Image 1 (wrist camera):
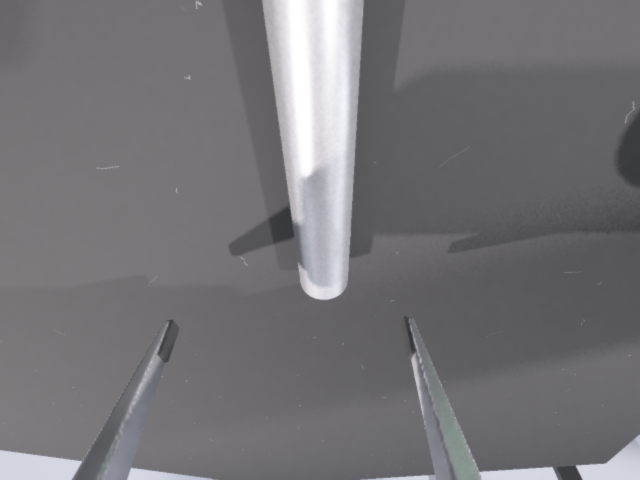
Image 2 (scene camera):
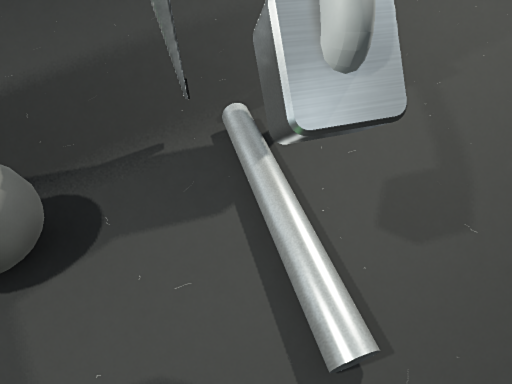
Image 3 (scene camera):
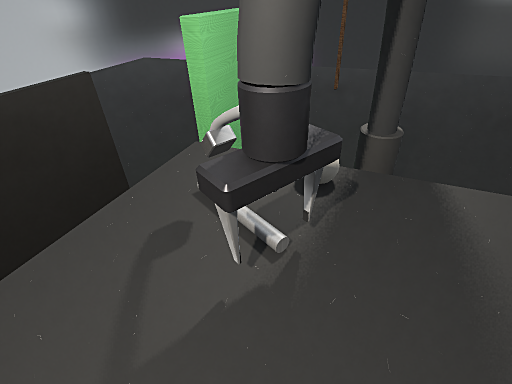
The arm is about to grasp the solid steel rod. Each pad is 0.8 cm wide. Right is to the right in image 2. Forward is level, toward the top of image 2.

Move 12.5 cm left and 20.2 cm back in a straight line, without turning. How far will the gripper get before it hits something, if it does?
About 12.3 cm
